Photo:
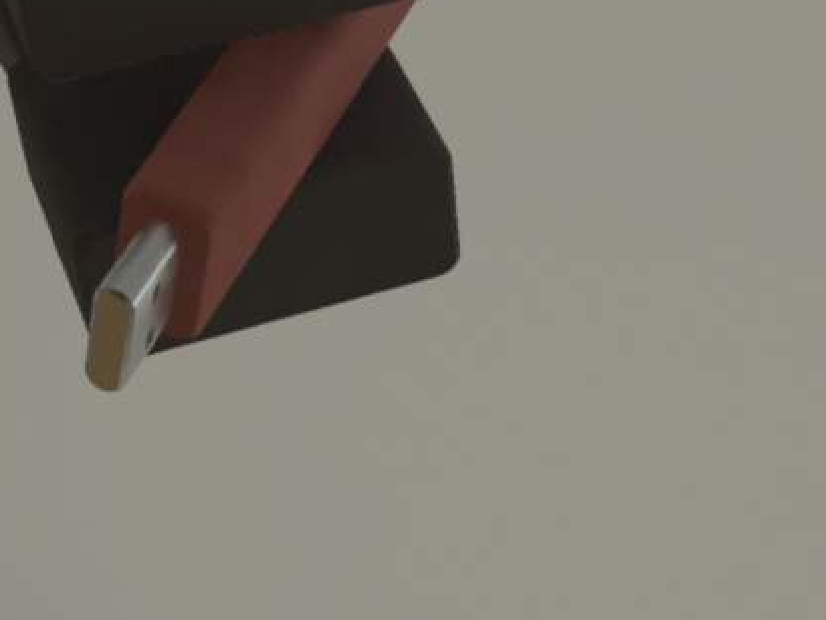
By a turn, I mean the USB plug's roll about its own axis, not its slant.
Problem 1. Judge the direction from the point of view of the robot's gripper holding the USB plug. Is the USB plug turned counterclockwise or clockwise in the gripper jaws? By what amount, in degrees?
15° counterclockwise
